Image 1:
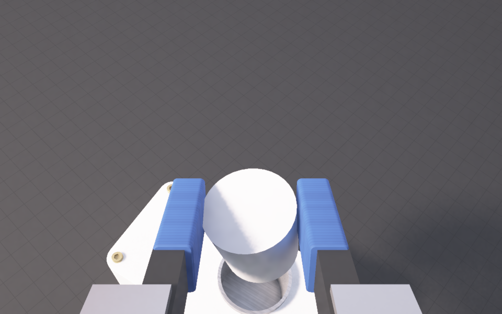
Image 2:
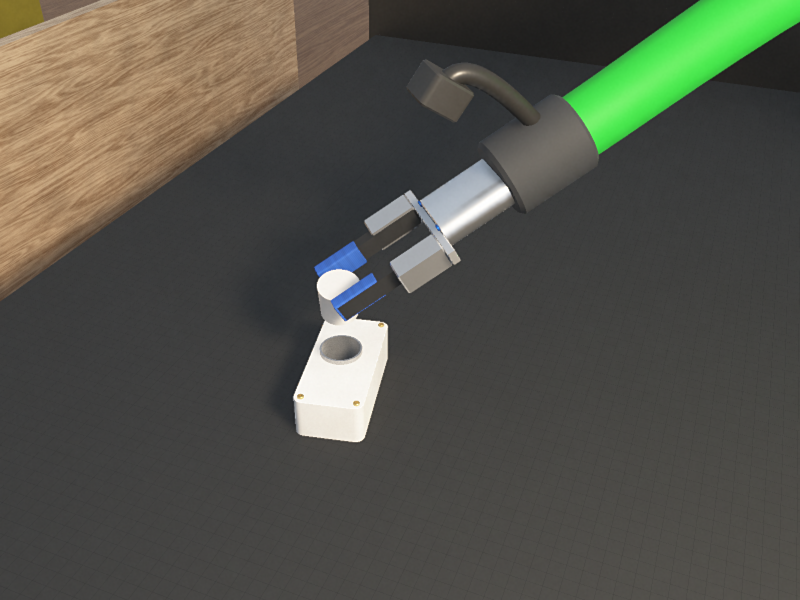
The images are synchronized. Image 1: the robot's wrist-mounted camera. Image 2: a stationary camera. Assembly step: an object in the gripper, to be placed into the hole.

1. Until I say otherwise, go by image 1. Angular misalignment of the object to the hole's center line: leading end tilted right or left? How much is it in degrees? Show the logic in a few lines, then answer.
Leading end at (261, 246)
20 mm back along its center line: (252, 222)
If it were straight, that would be at (266, 225)
The difference has a component of 13.8 px left
At about 2.89 px/mm, that's 13.8 / 2.89 = 4.8 mm
Its top leans asin(4.8 / 20) = 14° that way, so its leading end points right
=> right, 14°

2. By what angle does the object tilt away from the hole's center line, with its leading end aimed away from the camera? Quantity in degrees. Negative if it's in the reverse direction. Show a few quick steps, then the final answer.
Leading end at (261, 246)
20 mm back along its center line: (252, 222)
If it were straight, that would be at (266, 225)
The difference has a component of 0.3 px away from the camera
At about 2.65 px/mm, that's 0.3 / 2.65 = 0.1 mm
Its top leans asin(0.1 / 20) = 0° that way
=> 0

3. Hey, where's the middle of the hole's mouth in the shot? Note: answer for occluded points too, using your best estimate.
(254, 275)

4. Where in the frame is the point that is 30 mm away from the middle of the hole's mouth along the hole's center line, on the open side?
(260, 251)

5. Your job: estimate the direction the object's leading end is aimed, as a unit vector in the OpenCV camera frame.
[0.16, 0.58, 0.79]

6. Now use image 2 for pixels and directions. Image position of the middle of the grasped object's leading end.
(339, 311)

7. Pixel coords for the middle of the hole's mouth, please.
(341, 347)

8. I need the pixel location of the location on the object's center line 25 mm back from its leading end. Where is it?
(338, 289)

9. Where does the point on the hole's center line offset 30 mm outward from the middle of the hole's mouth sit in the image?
(339, 317)

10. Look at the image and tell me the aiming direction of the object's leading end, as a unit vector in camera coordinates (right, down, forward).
[-0.04, 0.66, 0.75]

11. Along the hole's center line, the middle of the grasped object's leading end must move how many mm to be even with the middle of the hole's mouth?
35.7 mm

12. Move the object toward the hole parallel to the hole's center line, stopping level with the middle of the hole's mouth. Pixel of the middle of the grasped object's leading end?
(341, 348)

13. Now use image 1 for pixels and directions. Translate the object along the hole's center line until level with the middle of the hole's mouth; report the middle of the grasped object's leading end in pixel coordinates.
(254, 275)
